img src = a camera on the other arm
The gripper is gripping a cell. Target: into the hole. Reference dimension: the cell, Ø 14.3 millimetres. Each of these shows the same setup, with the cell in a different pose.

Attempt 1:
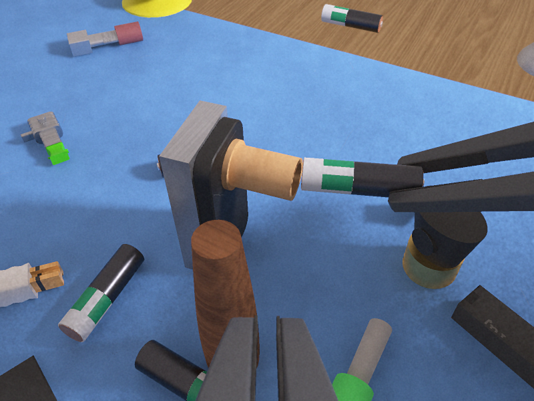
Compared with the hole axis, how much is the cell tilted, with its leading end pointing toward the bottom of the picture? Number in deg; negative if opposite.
8.7
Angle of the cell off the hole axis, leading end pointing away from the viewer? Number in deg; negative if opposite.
-9.0
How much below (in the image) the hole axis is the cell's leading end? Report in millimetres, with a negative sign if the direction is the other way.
-3
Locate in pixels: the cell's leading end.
(302, 173)
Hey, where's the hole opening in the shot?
(296, 179)
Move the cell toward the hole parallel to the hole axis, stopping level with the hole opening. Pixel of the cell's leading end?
(296, 172)
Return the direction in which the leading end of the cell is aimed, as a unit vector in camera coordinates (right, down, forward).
[-0.99, -0.08, 0.09]

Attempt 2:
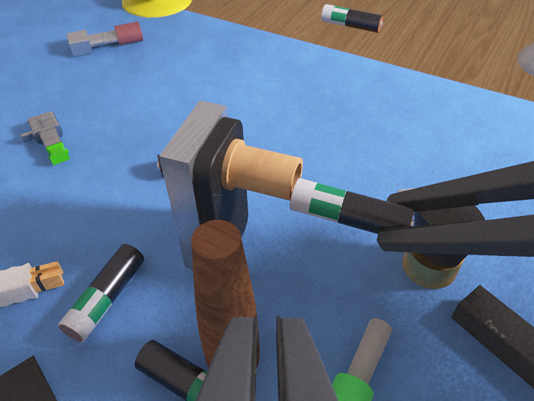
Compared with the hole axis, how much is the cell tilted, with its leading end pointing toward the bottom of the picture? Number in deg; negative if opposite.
-1.4
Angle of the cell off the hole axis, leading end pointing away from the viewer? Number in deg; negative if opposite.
-1.5
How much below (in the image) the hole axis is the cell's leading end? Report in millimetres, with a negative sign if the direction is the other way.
6
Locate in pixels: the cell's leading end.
(294, 193)
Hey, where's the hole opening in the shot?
(296, 179)
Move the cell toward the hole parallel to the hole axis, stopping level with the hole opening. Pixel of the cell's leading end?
(291, 193)
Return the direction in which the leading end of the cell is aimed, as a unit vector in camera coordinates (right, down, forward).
[-0.94, -0.26, 0.21]

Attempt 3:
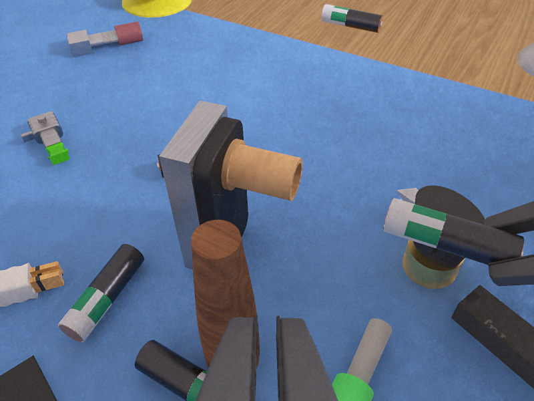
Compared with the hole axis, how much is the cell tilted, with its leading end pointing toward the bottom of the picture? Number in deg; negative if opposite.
-3.5
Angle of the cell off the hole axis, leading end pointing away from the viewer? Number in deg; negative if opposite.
4.5
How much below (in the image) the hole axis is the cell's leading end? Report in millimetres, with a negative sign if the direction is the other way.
5
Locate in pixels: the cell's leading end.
(388, 214)
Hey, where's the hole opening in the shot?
(296, 179)
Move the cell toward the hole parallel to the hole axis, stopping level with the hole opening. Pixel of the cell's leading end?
(290, 190)
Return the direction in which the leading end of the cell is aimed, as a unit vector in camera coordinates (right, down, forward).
[-0.91, -0.29, 0.31]

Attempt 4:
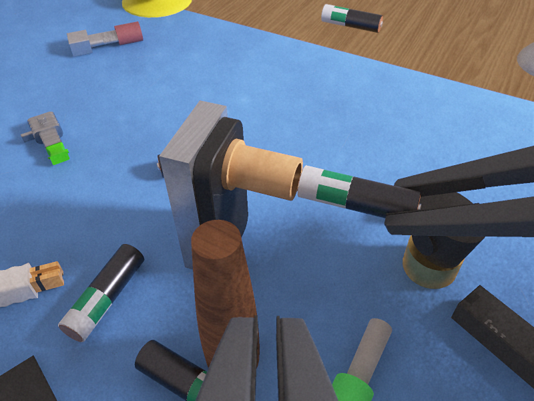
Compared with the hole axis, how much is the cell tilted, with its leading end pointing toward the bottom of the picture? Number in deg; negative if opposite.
0.0
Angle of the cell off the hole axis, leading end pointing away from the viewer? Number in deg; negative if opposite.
-0.2
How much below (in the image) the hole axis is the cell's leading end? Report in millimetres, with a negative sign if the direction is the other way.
0
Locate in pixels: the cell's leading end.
(301, 181)
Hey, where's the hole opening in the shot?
(296, 179)
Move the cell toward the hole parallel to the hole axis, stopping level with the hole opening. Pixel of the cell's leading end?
(296, 179)
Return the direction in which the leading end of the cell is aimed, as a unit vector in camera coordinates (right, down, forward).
[-0.94, -0.24, 0.23]

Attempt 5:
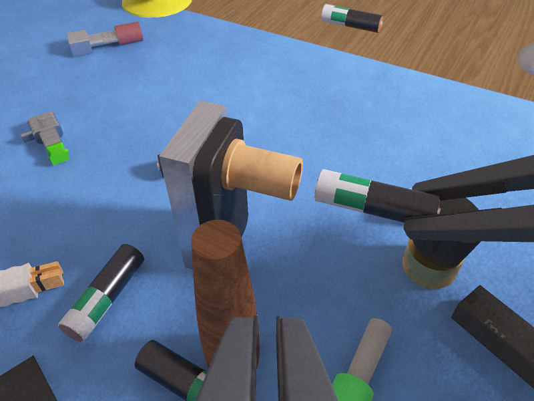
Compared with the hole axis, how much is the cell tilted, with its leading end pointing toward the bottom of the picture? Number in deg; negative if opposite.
0.0
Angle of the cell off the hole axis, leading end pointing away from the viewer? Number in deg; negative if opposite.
0.0
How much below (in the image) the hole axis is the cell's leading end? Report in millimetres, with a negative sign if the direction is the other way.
0
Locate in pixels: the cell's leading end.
(318, 184)
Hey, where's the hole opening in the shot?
(296, 179)
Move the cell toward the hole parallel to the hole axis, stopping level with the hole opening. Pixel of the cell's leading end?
(296, 179)
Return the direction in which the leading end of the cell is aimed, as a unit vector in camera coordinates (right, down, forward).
[-0.94, -0.24, 0.23]

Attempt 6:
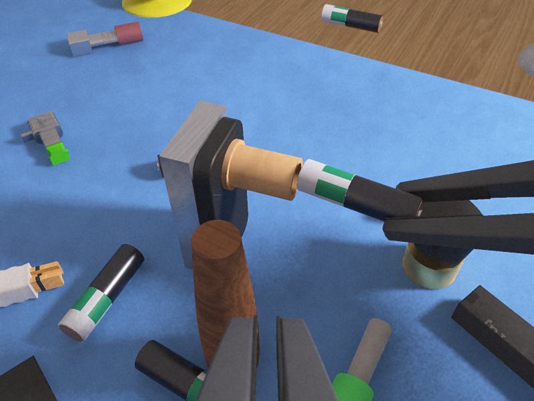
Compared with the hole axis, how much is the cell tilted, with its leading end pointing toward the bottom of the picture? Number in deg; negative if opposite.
-6.1
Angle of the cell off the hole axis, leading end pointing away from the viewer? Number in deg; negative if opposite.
4.8
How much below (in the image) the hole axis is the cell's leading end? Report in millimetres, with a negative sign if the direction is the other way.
-3
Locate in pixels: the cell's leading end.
(303, 174)
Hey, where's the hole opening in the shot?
(296, 179)
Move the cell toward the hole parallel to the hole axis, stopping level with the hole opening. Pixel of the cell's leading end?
(296, 172)
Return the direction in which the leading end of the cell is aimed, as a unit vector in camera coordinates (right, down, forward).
[-0.89, -0.34, 0.31]

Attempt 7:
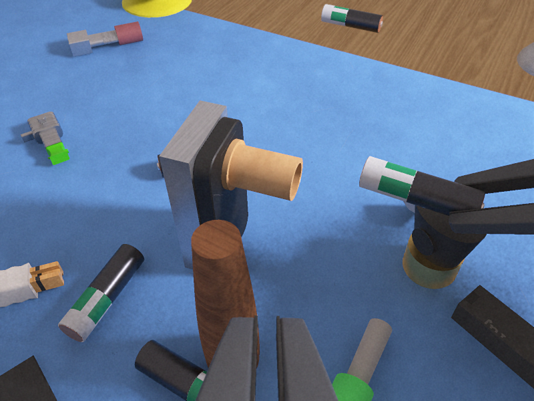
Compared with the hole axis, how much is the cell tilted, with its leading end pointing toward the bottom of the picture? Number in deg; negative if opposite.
-4.8
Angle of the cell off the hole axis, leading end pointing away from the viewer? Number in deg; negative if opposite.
3.6
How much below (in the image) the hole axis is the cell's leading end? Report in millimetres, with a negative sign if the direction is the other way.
-10
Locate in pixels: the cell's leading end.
(363, 171)
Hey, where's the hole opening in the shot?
(296, 179)
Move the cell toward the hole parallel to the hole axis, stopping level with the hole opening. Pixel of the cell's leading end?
(305, 158)
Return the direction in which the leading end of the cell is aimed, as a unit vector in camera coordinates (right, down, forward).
[-0.90, -0.32, 0.29]
